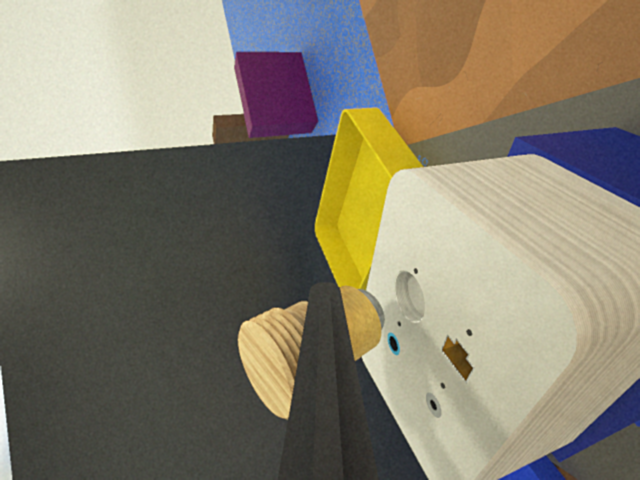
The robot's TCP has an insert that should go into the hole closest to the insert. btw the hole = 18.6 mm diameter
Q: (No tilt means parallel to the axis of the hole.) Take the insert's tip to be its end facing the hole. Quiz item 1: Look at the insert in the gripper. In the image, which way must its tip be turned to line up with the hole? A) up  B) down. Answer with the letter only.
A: B
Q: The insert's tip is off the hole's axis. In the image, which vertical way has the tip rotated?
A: Up
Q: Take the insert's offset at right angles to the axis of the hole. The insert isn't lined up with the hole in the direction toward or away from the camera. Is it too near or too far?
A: Too far
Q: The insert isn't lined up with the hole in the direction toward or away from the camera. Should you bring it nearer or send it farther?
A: Nearer
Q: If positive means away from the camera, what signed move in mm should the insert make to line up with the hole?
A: -7.3 mm
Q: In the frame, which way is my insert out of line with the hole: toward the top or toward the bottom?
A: bottom
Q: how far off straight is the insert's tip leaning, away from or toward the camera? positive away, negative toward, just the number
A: +14.4°
